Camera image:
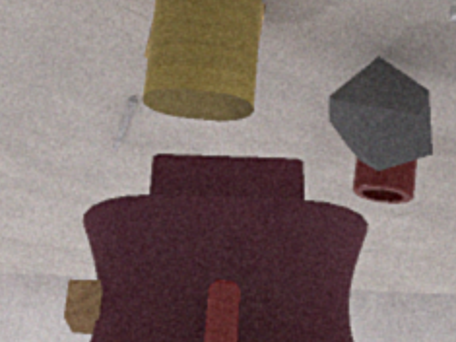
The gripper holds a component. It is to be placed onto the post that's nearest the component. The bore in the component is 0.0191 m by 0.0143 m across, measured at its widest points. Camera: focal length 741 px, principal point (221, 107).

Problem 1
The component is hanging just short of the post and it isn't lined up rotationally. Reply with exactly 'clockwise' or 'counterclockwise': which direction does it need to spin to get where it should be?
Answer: clockwise
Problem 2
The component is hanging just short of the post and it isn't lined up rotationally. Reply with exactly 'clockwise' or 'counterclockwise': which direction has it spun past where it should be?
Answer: counterclockwise
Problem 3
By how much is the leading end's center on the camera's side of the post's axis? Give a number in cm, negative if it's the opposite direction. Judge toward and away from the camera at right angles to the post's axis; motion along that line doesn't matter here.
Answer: -0.75
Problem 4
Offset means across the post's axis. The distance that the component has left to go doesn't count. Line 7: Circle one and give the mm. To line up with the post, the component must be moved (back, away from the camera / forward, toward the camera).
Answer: Forward, toward the camera, 7.5 mm
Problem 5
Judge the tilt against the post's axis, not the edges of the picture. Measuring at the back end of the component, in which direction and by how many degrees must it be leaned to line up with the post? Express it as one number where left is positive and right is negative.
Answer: +2.9°
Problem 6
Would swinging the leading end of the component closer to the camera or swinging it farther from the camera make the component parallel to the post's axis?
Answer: Closer
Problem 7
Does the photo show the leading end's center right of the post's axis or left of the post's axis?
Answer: Right
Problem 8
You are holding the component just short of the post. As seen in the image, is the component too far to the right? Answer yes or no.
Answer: Yes
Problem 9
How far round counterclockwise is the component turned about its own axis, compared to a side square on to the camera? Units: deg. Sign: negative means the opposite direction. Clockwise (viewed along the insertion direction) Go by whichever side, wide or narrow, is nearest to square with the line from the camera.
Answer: -1.3
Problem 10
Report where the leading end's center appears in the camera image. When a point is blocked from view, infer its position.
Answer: (226, 181)
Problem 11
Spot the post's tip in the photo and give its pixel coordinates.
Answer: (198, 105)
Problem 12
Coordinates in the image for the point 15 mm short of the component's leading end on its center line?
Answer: (224, 265)
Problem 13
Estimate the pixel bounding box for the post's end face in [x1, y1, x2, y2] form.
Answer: [142, 88, 253, 121]
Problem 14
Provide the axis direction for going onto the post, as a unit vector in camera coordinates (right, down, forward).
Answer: [0.08, -0.93, 0.35]
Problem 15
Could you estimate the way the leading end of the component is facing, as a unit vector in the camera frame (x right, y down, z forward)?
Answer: [0.02, -0.85, 0.52]
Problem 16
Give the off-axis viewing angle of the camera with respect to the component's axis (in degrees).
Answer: 64.5°
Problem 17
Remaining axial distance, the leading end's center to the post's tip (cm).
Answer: 1.07 cm
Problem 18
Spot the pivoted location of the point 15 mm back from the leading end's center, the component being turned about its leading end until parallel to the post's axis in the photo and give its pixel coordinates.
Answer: (218, 269)
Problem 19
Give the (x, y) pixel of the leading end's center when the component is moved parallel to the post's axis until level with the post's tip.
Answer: (231, 123)
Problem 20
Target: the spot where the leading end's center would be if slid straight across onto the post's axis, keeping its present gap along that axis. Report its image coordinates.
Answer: (191, 166)
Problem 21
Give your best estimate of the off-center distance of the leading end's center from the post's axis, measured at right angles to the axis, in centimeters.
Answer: 0.96 cm
